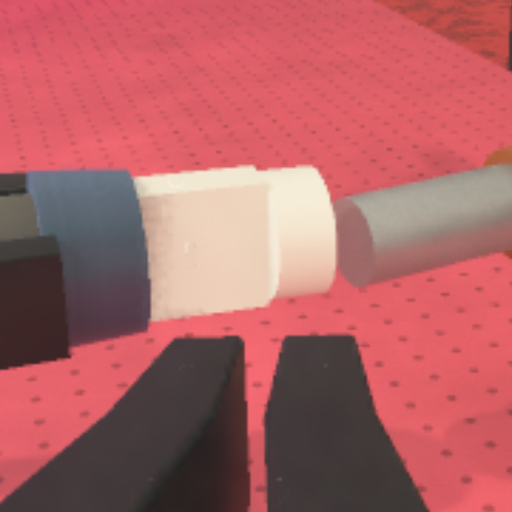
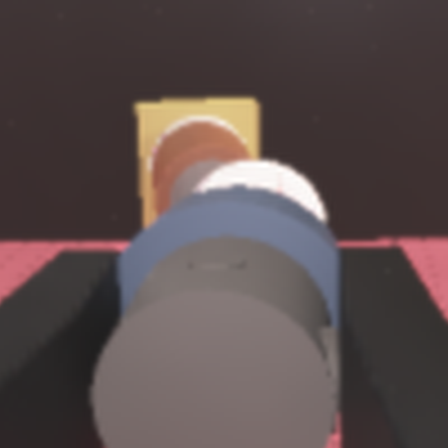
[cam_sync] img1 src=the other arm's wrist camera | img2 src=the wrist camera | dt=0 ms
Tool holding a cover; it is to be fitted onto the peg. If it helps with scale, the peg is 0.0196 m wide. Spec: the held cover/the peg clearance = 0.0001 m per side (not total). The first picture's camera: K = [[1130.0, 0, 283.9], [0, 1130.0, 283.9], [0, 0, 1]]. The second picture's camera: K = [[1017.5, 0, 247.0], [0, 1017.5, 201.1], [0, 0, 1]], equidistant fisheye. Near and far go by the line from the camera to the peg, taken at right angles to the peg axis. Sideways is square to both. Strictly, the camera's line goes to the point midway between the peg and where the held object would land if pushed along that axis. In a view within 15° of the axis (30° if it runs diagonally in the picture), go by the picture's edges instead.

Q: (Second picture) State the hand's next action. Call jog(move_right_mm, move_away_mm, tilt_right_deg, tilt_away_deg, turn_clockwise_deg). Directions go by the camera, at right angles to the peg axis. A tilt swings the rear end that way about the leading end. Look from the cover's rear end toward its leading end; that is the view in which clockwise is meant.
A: jog(-5.9, 5.1, 9, 5, 0)
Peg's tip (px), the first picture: (350, 242)
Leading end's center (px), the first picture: (316, 229)
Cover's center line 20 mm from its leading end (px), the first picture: (221, 240)
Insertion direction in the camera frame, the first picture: [0.89, -0.22, 0.40]
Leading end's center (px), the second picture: (254, 231)
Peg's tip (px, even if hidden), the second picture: (228, 251)
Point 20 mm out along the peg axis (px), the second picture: (239, 284)
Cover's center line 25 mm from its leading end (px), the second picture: (245, 269)
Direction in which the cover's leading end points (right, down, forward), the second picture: [0.06, -0.21, 0.98]
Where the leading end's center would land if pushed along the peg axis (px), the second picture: (248, 216)
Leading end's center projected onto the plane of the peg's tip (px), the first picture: (360, 219)
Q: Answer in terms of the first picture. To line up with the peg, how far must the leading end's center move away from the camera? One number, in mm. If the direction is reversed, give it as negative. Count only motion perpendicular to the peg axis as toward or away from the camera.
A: 6.5
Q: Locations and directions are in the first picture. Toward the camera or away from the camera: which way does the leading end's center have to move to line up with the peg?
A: Away
